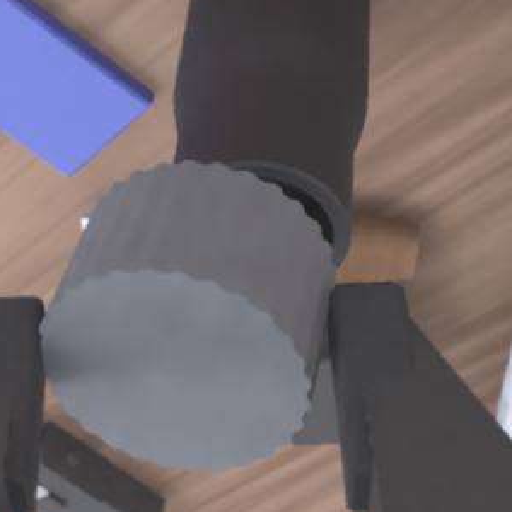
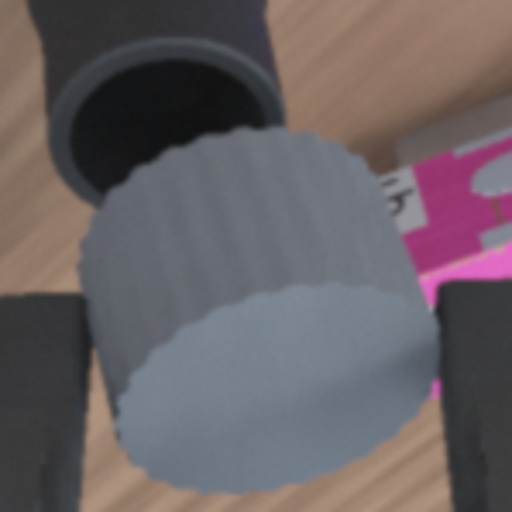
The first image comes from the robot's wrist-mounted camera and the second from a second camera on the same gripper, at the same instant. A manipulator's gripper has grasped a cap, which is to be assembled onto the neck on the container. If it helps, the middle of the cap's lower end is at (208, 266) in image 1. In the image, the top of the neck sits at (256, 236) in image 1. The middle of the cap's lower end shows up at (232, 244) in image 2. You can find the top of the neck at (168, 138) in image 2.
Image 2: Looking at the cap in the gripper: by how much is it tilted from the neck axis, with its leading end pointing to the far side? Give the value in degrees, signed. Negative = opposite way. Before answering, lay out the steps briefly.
Leading end at (232, 244)
10 mm back along its center line: (258, 323)
If it were straight, that would be at (245, 320)
The difference has a component of 5.8 px to the far side
At about 7.33 px/mm, that's 5.8 / 7.33 = 0.8 mm
Its back end leans asin(0.8 / 10) = 5° that way, so its leading end points to the near side
So: -5
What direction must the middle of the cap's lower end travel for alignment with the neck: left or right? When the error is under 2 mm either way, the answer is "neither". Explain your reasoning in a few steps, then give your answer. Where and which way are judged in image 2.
Leading end at (232, 244), neck at (168, 138)
Gap along the axis ≈ 10.8 mm
Pushed straight on, it lands at (220, 170)
Its miss has a component of 46.7 px right
Scale that way ≈ 10.05 px/mm
Offset = 46.7 / 10.05 = 4.6 mm
So: left
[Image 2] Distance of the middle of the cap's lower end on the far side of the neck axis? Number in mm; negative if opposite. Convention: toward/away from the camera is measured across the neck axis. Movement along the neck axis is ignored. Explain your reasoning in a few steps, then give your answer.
Image 2: leading end at (232, 244), neck at (168, 138)
Image 1: leading end at (208, 266), neck at (256, 236)
Let g be the gap along the axis, d the offset away from image 2's camera, and s the offset to the right in image 2
s ≈ 4.6 mm
In image 2 it looks 10.8 mm out along the axis: 0.65 g + 0.76 d - 0.02 s = 10.8
In image 1 it looks 4.2 mm out along the axis: 0.69 g - 0.72 d + 0.08 s = 4.2
Solving: g = 10.8 mm, d = 5.1 mm
So: +5.1
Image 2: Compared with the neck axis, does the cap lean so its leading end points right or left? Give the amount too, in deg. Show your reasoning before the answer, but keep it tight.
Leading end at (232, 244)
10 mm back along its center line: (258, 323)
If it were straight, that would be at (245, 320)
The difference has a component of 12.5 px right
At about 10.83 px/mm, that's 12.5 / 10.83 = 1.2 mm
Its back end leans asin(1.2 / 10) = 7° that way, so its leading end points left
So: left, 7°
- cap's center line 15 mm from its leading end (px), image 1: (179, 353)
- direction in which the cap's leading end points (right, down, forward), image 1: [0.23, -0.69, 0.69]
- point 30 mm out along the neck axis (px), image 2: (199, 366)
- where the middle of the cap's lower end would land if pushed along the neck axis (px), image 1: (217, 205)
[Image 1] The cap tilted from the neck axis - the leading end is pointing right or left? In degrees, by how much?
right, 7°
